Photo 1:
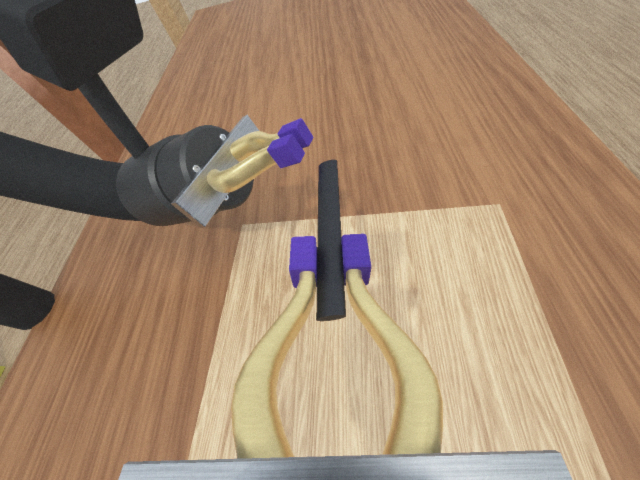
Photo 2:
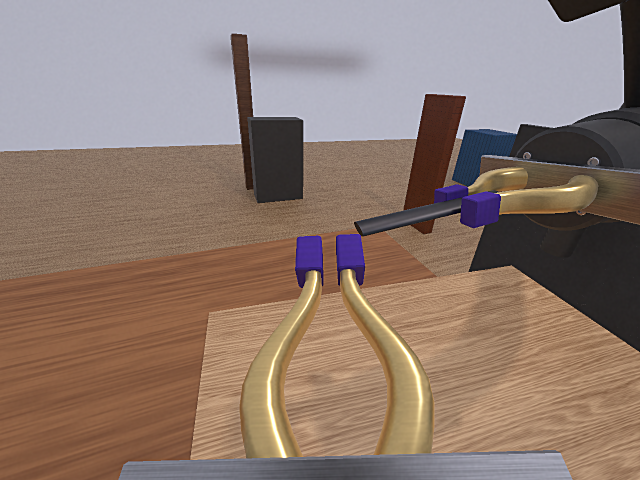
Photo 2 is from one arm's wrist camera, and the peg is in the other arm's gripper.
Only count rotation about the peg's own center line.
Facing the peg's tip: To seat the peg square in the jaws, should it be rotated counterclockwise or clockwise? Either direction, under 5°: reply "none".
Counterclockwise
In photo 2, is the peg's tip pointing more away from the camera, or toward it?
Toward
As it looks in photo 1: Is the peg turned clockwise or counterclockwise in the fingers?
Counterclockwise
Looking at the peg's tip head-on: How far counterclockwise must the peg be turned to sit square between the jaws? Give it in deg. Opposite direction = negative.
19
